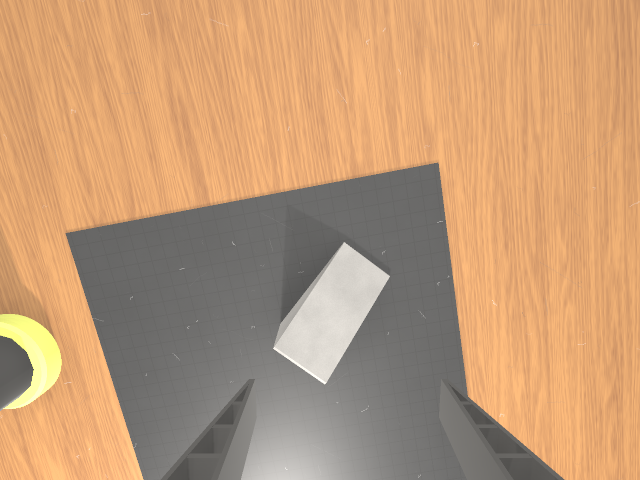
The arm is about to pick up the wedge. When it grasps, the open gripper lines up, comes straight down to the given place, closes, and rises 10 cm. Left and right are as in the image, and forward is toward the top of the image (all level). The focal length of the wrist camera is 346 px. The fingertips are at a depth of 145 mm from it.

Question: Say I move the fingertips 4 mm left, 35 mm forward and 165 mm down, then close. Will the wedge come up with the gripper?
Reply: No.

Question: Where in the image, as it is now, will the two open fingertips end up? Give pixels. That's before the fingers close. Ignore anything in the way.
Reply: (285, 243) and (374, 243)

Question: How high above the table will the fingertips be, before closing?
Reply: 20 mm
